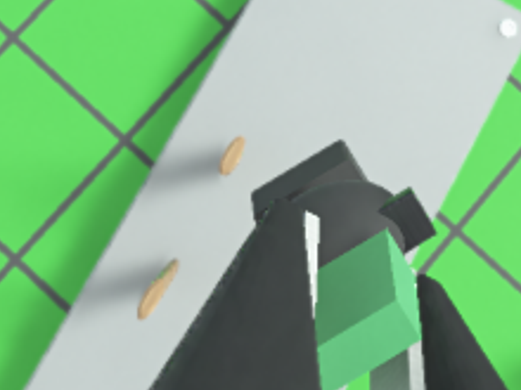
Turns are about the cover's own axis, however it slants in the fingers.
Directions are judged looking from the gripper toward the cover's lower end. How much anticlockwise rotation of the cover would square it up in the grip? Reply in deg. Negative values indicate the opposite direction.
29
